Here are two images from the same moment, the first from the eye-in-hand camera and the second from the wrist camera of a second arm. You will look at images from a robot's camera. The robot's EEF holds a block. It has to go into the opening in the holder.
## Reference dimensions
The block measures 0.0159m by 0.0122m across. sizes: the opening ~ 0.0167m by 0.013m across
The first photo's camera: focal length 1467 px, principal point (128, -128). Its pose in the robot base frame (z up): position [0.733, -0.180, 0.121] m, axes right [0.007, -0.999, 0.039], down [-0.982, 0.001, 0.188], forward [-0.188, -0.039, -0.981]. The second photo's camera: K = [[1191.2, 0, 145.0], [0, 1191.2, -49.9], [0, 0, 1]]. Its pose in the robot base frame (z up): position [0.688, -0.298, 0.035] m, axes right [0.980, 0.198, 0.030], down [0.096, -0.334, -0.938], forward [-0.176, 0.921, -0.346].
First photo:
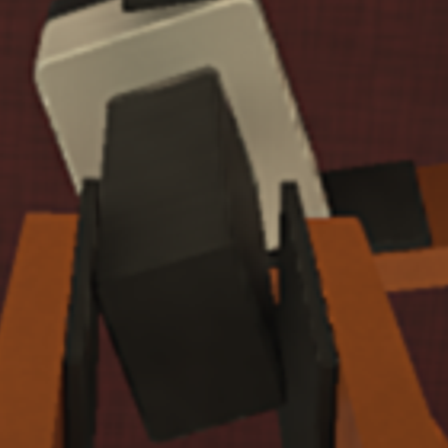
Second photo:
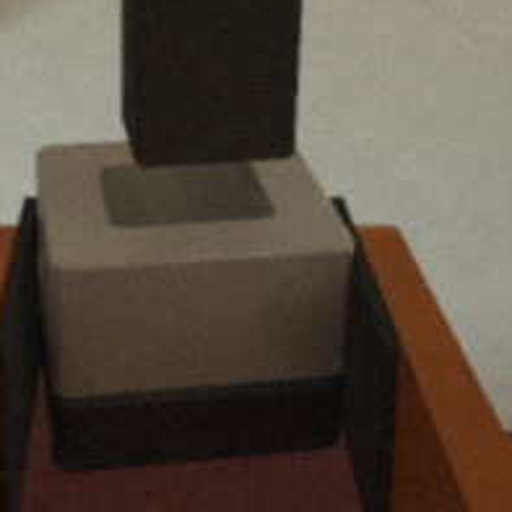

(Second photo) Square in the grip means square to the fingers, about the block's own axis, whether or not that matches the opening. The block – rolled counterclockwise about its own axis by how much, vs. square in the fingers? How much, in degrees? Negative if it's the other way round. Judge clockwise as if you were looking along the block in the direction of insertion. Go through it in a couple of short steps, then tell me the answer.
Across its tip, its midline runs from (132, 142) to (275, 134)
Square in the fingers, that would run from (133, 131) to (277, 145)
So it's rolled about 20° counterclockwise
So: 20

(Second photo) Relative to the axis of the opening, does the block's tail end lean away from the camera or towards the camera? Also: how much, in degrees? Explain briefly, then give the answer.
If it were straight, the block would be seen about 64° from end-on
It's seen about 65° from end-on
Its tail end leans 65 - 64 = 1° away from the camera, so its tip points towards the camera
So: Away, 1°

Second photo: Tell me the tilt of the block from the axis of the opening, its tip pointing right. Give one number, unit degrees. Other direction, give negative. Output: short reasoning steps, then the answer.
Tip at (205, 138)
10 mm back along its center line: (207, 46)
If it were straight, that would be at (207, 46)
The difference has a component of 0.1 px left
At about 10.15 px/mm, that's 0.1 / 10.15 = 0.0 mm
Its tail end leans asin(0.0 / 10) = 0° that way
So: 0

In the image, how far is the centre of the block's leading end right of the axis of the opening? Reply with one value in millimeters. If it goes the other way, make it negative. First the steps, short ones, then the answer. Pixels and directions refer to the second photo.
Tip at (205, 138), opening at (183, 191)
Gap along the axis ≈ 6.0 mm
Pushed straight in, it lands at (203, 192)
Its miss has a component of 20.1 px right
Scale that way ≈ 9.75 px/mm
Offset = 20.1 / 9.75 = 2.1 mm
So: 2.1
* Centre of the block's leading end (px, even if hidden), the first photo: (183, 154)
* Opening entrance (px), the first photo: (183, 149)
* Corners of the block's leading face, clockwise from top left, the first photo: (110, 107), (211, 75), (255, 200), (156, 230)
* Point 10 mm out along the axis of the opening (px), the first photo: (186, 188)
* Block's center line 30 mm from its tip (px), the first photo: (189, 297)
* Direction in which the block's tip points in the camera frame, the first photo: [0.02, -0.22, 0.98]
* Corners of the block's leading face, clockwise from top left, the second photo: (125, 119), (263, 112), (290, 159), (140, 167)
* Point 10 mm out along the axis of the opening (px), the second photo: (185, 101)
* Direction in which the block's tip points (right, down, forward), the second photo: [-0.01, 0.96, 0.29]
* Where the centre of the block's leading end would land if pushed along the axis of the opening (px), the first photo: (182, 131)
